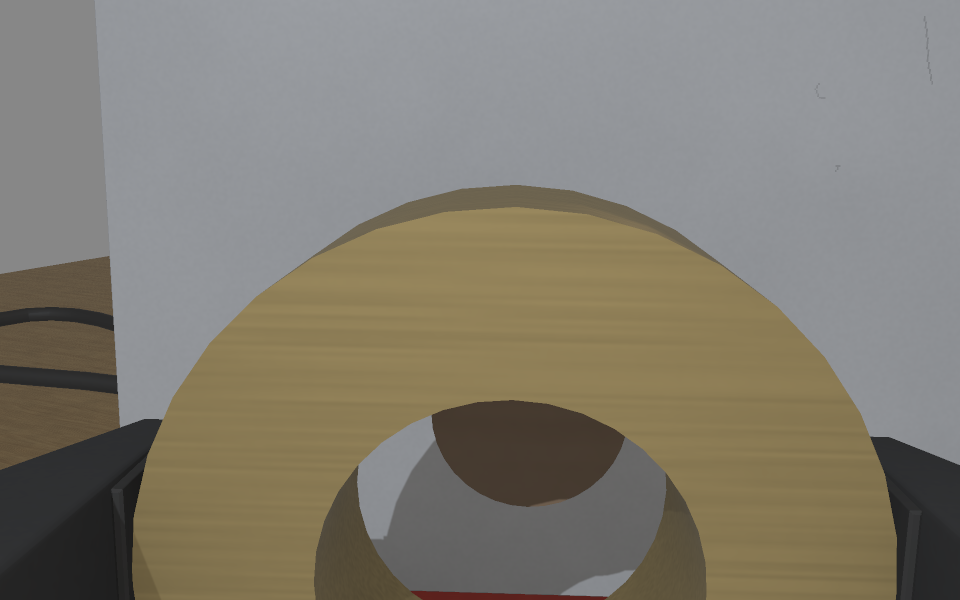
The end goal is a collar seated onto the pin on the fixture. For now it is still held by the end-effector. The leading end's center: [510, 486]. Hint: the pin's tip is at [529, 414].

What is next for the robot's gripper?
Shift the collar 5.5 mm to the near side. Then guide it straight on.
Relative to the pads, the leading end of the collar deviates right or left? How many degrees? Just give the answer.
0.0°
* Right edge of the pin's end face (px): [628, 414]
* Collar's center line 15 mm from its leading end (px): [509, 552]
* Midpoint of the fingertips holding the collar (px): [510, 490]
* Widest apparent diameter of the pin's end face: 197 px
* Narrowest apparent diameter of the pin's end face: 187 px
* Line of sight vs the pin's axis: 17.7°
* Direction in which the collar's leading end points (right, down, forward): [0.04, -0.19, 0.98]
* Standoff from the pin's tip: 6.7 mm
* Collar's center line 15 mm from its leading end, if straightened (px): [509, 552]
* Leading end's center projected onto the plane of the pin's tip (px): [511, 462]
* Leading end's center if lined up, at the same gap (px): [530, 434]
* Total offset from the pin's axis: 5.8 mm
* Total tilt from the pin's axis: 0.0°
